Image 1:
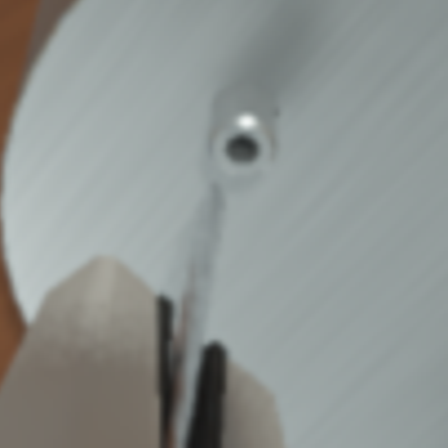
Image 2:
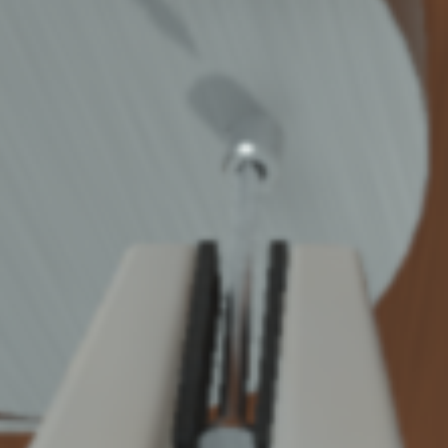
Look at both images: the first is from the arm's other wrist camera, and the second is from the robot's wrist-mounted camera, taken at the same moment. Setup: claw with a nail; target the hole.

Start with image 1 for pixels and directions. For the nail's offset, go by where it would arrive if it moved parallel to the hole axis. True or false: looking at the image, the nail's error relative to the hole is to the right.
False
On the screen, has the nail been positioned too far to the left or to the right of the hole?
It has been positioned too far to the left.
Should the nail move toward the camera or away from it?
toward
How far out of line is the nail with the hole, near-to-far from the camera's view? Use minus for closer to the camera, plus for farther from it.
+2 mm
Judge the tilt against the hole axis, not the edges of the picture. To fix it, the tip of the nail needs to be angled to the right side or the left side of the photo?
It needs to be angled to the left side.
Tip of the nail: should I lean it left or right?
Left.
